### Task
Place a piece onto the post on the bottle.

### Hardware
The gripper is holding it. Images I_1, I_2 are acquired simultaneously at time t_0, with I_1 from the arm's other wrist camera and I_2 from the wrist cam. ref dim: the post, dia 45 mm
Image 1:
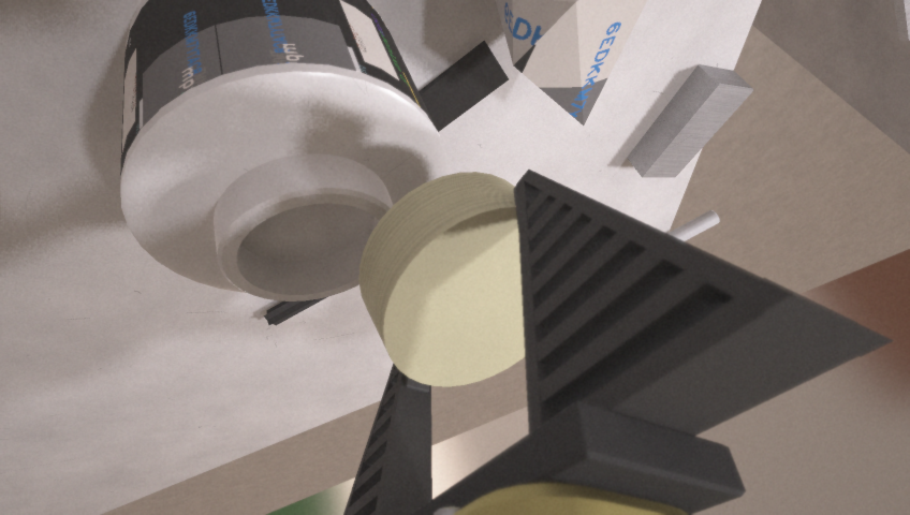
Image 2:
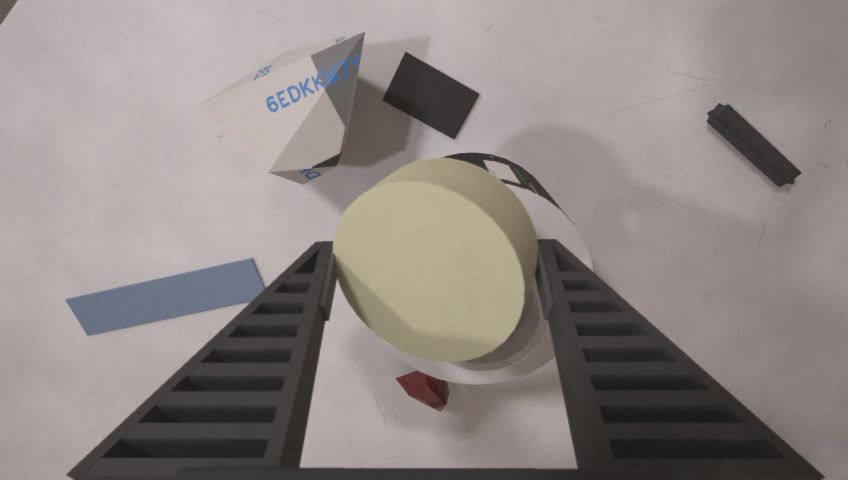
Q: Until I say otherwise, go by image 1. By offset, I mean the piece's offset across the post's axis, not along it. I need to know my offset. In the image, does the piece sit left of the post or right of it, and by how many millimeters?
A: Right of it, 32.6 mm
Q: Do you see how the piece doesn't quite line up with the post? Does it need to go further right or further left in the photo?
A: It needs to go further left.
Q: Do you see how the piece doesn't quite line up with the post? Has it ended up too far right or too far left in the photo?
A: It's ended up too far right.
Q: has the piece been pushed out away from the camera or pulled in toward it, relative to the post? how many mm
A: pushed out away from the camera, 6.8 mm
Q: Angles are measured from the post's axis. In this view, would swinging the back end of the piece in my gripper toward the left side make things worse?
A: No
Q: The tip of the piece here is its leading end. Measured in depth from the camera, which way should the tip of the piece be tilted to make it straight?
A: Toward the camera
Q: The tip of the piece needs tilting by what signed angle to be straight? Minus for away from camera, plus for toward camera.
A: +20°
